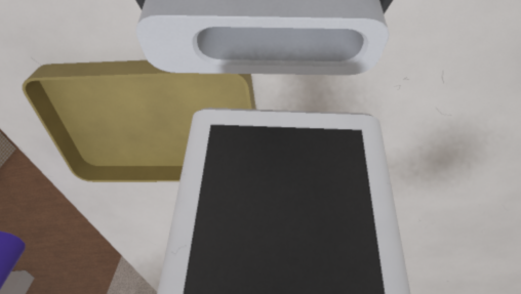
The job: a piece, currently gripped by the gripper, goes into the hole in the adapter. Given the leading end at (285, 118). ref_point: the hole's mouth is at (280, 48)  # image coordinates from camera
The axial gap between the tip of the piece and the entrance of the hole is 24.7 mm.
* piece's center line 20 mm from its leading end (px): (284, 203)
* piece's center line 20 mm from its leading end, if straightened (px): (287, 204)
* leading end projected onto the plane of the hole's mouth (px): (282, 42)
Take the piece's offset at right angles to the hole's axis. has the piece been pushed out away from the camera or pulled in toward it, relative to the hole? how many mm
pulled in toward the camera, 2.3 mm
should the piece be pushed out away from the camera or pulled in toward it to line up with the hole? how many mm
pushed out away from the camera, 2.3 mm
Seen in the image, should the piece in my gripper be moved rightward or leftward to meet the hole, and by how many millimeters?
Leftward, 0.8 mm
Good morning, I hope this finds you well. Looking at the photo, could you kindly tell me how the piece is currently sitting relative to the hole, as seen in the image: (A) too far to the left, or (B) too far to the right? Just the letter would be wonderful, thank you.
B
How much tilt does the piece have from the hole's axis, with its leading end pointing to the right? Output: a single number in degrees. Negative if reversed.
2
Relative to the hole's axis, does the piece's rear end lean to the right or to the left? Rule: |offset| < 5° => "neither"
neither
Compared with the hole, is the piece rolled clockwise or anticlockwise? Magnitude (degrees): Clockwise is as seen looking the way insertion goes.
2° anticlockwise
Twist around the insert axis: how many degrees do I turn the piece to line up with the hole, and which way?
2°, clockwise
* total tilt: 2°
